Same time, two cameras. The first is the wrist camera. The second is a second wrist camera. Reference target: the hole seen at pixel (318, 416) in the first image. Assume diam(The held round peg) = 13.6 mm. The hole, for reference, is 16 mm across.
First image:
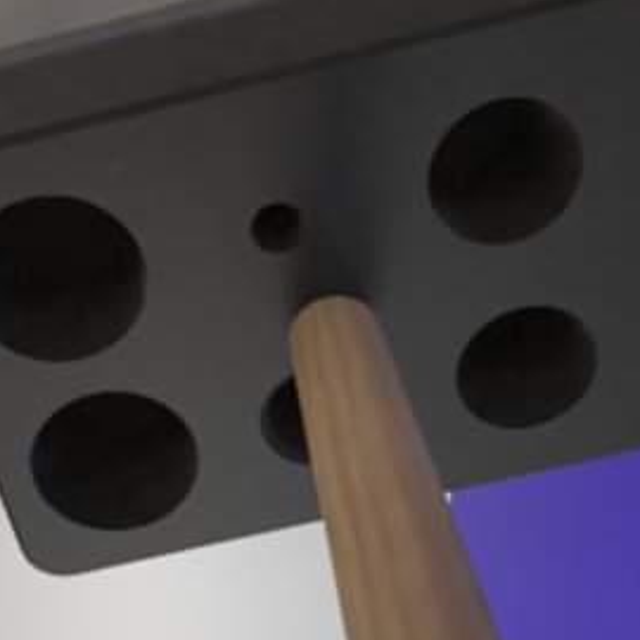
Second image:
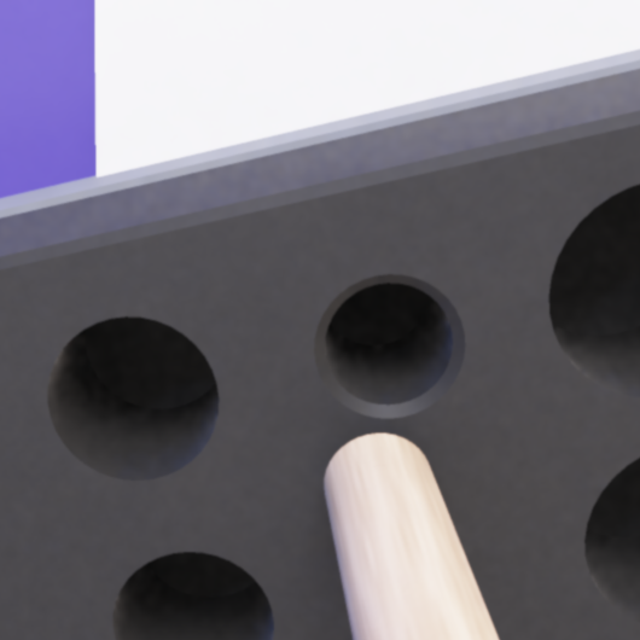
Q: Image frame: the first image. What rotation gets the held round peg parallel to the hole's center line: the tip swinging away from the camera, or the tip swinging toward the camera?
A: Toward
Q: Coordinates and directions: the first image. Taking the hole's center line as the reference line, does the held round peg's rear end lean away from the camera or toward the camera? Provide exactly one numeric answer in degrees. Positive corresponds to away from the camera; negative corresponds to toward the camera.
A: -4
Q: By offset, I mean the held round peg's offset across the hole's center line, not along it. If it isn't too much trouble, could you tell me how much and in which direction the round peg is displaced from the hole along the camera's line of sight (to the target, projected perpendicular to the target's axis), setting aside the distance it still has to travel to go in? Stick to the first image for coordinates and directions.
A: 15 mm toward the camera
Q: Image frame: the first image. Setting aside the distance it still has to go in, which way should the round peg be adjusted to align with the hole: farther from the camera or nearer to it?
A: Farther
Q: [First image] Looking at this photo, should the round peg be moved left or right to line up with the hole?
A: It should be moved left.
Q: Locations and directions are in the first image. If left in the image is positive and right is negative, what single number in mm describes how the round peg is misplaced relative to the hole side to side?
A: -6 mm
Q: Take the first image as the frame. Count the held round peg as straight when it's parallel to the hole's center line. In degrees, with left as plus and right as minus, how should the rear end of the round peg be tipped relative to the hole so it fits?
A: -2°
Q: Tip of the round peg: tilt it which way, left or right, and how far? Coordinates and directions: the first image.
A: 2° to the left
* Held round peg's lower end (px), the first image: (335, 338)
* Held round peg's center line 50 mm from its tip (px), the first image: (394, 547)
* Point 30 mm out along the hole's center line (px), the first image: (356, 539)
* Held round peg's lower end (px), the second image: (377, 483)
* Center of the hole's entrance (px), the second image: (389, 347)
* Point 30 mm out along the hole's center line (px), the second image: (410, 428)
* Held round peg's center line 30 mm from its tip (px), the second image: (413, 605)
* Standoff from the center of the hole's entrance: 4 mm
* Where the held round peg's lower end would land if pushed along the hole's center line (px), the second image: (375, 469)
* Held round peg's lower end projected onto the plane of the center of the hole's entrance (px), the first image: (330, 324)
